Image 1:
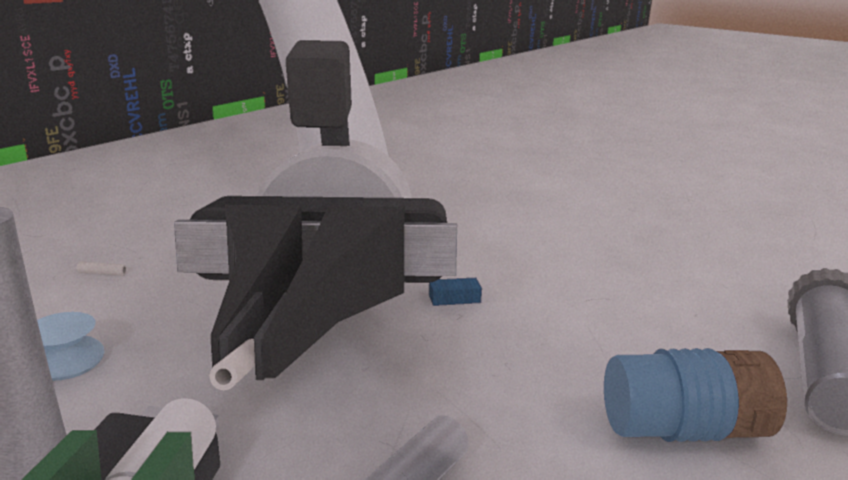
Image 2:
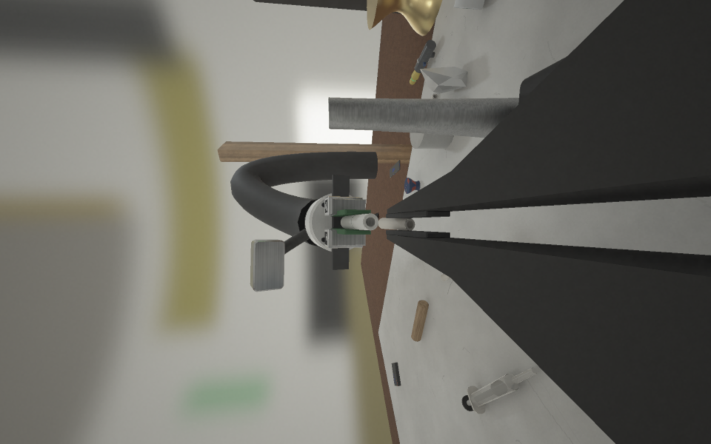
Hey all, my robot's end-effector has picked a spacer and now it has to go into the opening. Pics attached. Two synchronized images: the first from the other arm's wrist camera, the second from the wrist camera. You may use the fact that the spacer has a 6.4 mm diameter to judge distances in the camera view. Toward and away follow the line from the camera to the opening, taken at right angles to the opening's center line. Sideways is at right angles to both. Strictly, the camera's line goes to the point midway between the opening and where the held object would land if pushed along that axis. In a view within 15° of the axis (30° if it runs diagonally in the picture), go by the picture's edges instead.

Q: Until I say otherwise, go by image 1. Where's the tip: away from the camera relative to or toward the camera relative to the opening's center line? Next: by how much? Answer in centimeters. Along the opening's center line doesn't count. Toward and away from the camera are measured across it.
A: Toward, 0.1 cm
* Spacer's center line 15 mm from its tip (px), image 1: (242, 360)
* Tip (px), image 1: (223, 376)
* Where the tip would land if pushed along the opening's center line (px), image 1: (192, 420)
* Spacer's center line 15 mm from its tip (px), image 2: (397, 224)

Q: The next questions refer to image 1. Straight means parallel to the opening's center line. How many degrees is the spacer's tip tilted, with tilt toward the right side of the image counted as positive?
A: -6°

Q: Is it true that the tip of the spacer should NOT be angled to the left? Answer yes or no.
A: yes
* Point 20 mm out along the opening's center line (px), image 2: (382, 221)
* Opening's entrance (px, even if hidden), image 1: (187, 424)

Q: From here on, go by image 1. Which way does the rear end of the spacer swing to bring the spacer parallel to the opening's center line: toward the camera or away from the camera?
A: Toward

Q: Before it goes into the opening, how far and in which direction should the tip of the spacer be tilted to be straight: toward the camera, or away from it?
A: 6° away from the camera
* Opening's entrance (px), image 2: (370, 221)
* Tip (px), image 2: (382, 223)
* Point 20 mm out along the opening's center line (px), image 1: (217, 382)

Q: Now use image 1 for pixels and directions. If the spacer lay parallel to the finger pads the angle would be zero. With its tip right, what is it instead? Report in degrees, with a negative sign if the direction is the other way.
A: -1
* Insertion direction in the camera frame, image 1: [-0.01, 0.22, -0.98]
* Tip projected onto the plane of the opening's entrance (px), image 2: (369, 223)

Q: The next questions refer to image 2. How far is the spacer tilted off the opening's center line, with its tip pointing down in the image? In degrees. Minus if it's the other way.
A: -2

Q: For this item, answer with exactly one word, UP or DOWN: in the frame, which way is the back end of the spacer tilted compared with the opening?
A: DOWN
